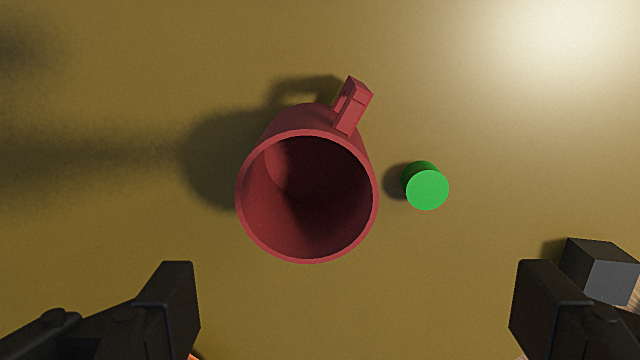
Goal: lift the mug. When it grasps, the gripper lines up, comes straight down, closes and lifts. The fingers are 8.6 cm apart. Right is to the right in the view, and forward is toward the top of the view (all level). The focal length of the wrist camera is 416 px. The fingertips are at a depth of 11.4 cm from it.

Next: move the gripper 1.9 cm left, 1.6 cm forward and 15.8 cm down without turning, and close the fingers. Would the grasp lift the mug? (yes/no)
no

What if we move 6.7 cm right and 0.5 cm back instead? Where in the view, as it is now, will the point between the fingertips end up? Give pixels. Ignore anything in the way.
[595, 313]

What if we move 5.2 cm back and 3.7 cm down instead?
[344, 353]

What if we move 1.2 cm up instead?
[357, 323]

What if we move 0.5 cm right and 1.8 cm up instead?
[379, 342]

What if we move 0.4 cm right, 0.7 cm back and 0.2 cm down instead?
[365, 314]

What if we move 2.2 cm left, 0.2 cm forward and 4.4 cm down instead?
[288, 221]

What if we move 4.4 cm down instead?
[346, 226]
